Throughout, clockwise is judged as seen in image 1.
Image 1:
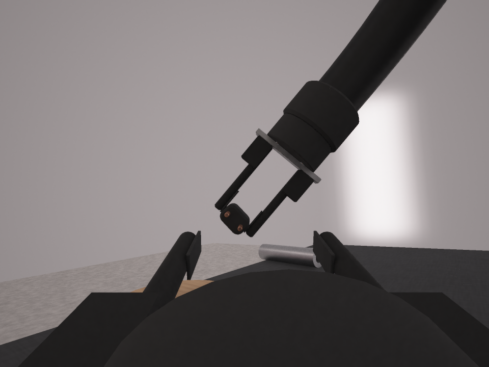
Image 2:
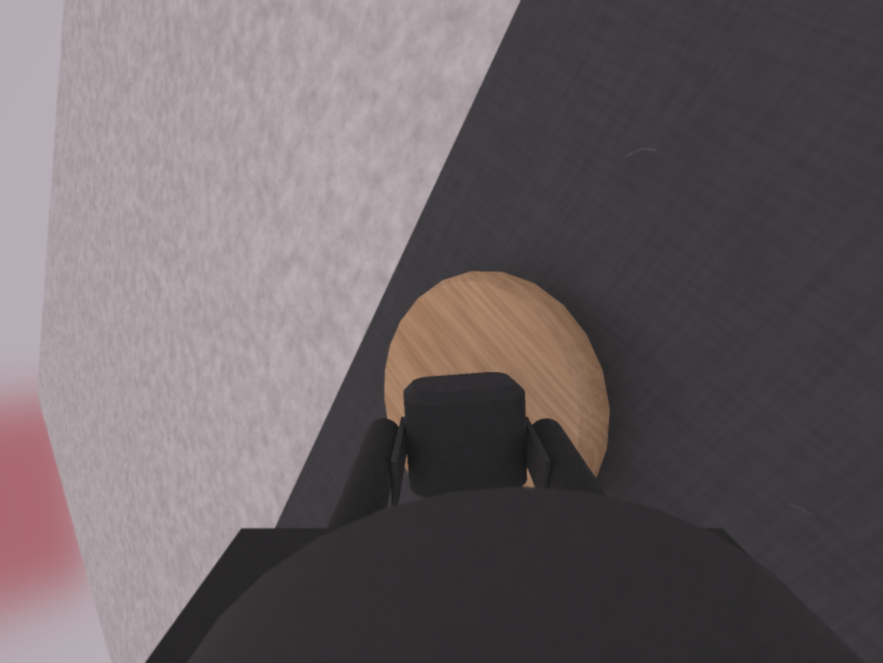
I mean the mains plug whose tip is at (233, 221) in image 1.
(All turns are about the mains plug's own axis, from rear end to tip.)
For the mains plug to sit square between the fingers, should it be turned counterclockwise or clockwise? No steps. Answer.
counterclockwise
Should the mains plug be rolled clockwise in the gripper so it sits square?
no
